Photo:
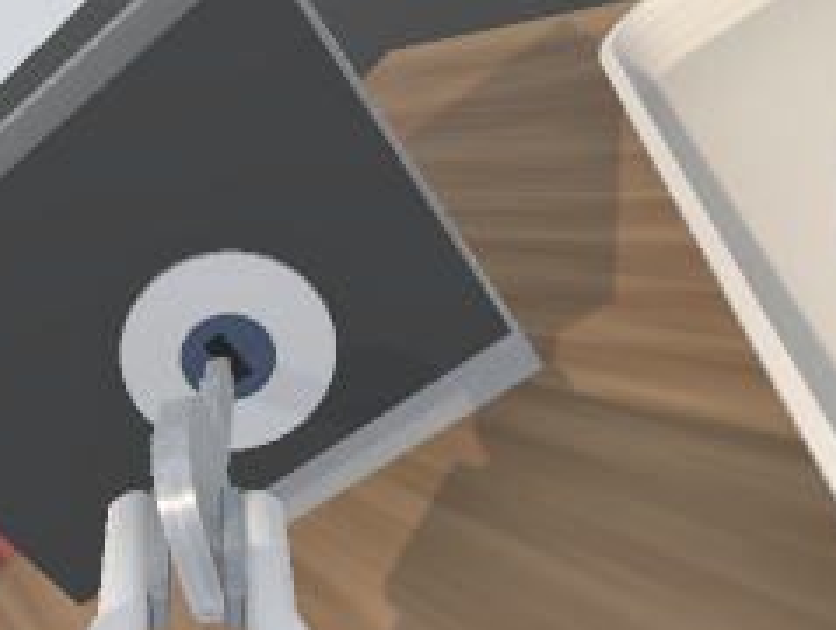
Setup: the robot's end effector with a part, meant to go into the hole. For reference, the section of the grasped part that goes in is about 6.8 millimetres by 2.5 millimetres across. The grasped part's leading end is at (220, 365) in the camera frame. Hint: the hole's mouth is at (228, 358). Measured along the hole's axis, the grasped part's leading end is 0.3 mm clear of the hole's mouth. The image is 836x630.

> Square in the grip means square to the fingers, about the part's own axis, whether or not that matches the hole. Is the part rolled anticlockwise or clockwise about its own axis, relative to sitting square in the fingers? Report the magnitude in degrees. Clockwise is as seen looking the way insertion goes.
anticlockwise, 15°

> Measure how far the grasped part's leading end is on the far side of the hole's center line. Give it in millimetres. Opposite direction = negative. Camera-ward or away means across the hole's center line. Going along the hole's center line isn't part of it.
1

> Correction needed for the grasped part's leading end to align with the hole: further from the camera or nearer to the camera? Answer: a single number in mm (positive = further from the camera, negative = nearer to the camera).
-1

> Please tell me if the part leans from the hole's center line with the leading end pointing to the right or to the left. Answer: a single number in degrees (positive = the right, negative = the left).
4

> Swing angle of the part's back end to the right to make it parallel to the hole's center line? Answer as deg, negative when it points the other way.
4

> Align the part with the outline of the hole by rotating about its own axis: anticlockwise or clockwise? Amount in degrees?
anticlockwise, 23°

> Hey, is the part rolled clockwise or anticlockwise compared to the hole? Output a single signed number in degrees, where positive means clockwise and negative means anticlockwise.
23

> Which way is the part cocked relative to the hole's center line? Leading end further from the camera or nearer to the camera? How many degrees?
further, 6°

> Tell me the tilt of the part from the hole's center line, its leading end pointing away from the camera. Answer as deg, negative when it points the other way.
6
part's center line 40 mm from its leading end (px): (200, 514)
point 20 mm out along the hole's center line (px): (233, 437)
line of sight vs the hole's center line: 27°
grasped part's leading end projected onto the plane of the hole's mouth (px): (220, 364)
